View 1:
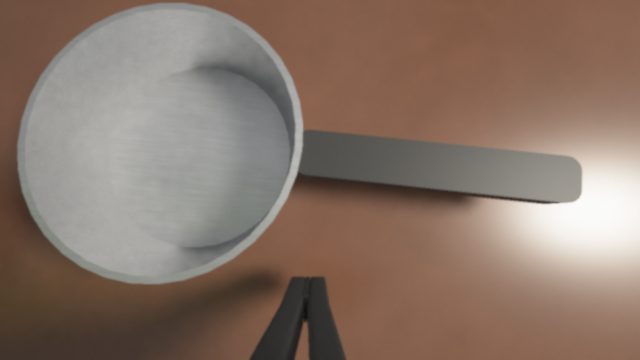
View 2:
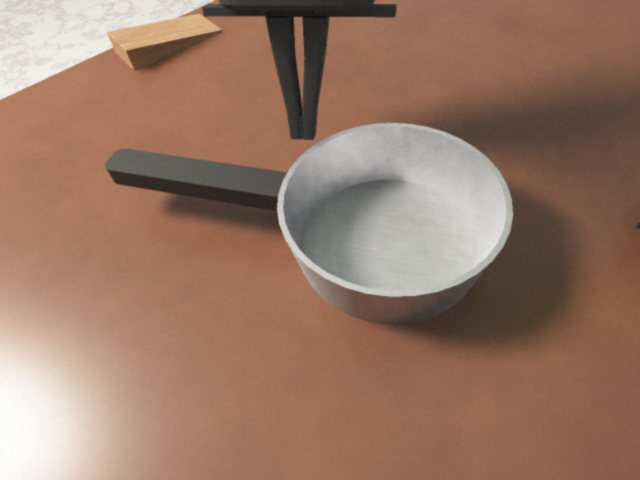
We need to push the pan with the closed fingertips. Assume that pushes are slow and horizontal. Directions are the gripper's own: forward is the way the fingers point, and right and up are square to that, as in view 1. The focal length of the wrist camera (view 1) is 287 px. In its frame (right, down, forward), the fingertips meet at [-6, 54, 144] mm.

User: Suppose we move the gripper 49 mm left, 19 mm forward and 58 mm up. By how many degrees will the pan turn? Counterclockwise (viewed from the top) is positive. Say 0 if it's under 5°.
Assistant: 0

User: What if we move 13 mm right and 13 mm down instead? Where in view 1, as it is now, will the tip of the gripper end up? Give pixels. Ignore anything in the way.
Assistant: [335, 311]

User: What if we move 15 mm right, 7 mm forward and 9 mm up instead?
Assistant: [337, 264]

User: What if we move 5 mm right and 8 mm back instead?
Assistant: [318, 297]

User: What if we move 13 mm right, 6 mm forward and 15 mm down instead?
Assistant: [334, 308]
